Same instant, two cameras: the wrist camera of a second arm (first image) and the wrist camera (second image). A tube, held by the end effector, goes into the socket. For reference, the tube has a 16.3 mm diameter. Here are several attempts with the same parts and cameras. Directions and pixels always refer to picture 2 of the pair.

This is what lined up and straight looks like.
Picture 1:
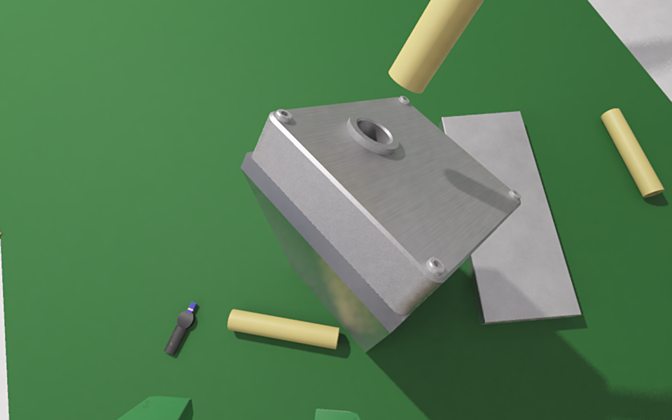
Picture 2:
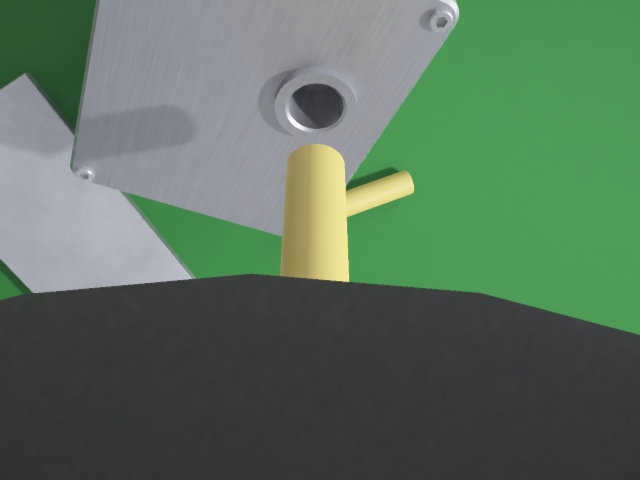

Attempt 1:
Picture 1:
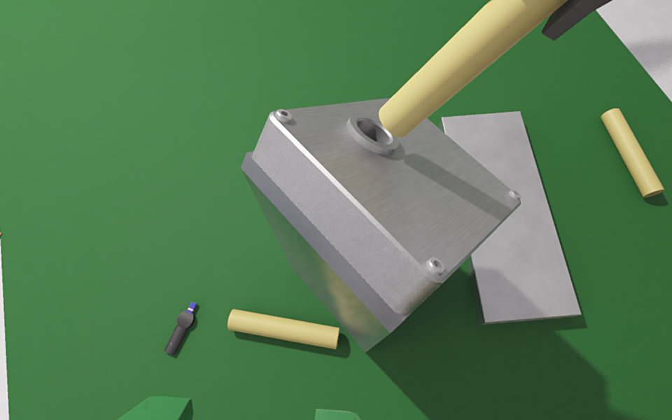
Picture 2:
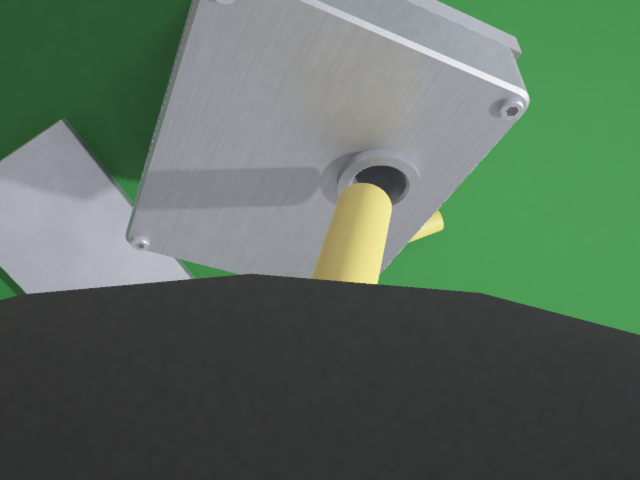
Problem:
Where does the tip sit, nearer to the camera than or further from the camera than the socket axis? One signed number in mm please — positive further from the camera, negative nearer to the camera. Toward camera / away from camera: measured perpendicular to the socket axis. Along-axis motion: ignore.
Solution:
-1.4
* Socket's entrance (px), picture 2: x=378, y=187
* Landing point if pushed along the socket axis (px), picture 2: x=363, y=186

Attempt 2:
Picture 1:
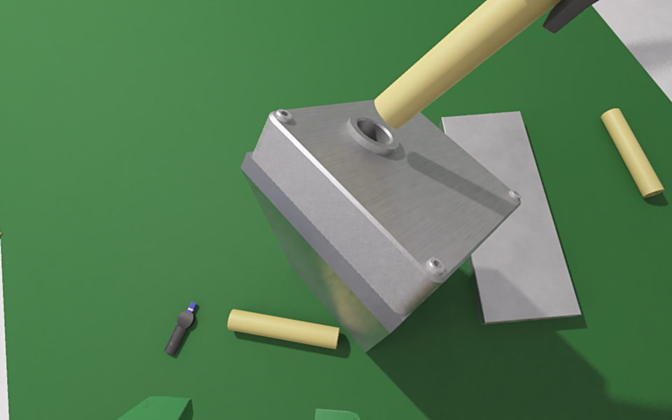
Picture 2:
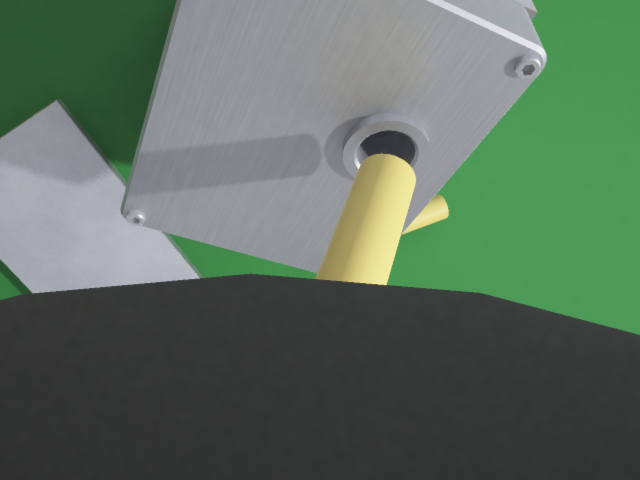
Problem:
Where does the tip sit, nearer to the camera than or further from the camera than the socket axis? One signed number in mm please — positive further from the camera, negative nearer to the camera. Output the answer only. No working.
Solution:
-1.6
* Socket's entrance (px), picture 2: x=386, y=155
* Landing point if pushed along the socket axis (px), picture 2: x=384, y=151
